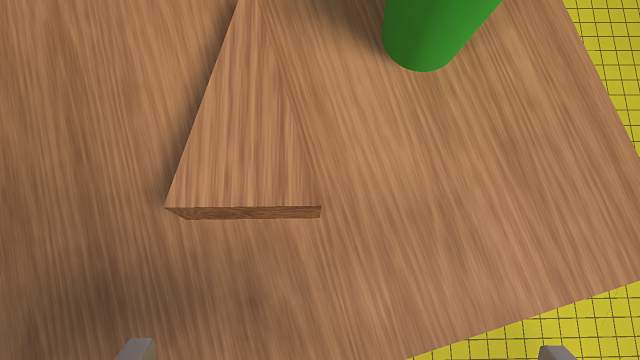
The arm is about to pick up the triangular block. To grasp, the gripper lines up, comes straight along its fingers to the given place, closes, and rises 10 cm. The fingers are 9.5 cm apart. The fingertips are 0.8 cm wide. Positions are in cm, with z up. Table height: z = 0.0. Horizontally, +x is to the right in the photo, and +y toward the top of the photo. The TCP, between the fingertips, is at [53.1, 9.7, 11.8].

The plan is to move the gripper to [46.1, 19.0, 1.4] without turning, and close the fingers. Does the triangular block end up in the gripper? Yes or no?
No

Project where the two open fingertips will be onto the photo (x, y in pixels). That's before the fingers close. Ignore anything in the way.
[102, 133] and [285, 137]

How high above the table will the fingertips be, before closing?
1.4 cm

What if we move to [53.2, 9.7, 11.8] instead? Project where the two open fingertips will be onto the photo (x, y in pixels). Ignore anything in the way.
[160, 349] and [542, 356]

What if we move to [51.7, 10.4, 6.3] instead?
[169, 310] and [425, 315]
